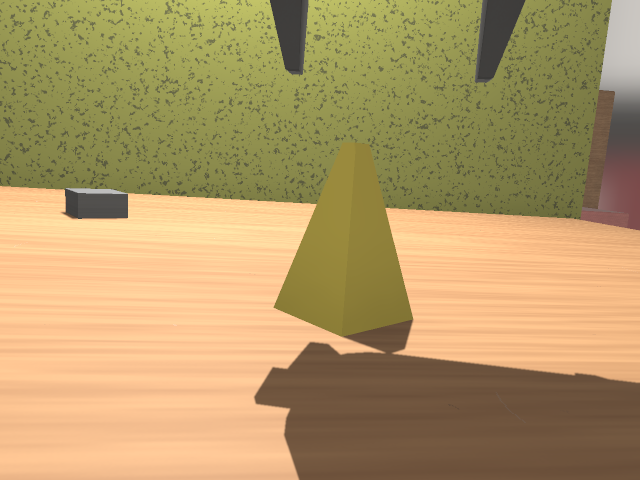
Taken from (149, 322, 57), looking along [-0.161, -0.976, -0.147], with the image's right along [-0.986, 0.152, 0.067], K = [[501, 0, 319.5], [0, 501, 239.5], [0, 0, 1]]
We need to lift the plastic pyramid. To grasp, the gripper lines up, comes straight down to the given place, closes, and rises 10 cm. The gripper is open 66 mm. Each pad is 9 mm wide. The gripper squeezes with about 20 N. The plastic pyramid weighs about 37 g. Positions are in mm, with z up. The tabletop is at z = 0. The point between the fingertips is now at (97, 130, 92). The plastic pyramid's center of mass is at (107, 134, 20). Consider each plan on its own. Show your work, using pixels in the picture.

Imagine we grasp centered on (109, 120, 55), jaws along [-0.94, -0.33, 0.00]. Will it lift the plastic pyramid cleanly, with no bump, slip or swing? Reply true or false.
Open fingertips: (266, 167) and (407, 176)
Their height above the table: 55 mm
Way in: clear.
Between the pads: nothing. They close 2 mm to the side of it.
Answer: false

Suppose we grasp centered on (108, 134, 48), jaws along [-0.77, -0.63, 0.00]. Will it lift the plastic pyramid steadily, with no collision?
Open fingertips: (289, 191) and (398, 192)
Their height above the table: 48 mm
Way in: clear.
The fingers overlap it by 18 mm from their tips.
Width at the pads: 16 mm
Once gripped, the pads press on it about 15° from head-on.
Weight: about 37 g
Center of mass: (346, 264), 1 mm horizontally from the middle of where it's gripped
The pads can hold that.
Answer: Yes

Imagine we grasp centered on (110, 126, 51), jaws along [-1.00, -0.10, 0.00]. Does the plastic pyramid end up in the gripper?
Open fingertips: (257, 176) and (417, 186)
Their height above the table: 51 mm
Way in: clear.
The fingers overlap it by 15 mm from their tips.
They only catch its edge, so the first finger pushes it aside.
Answer: No.
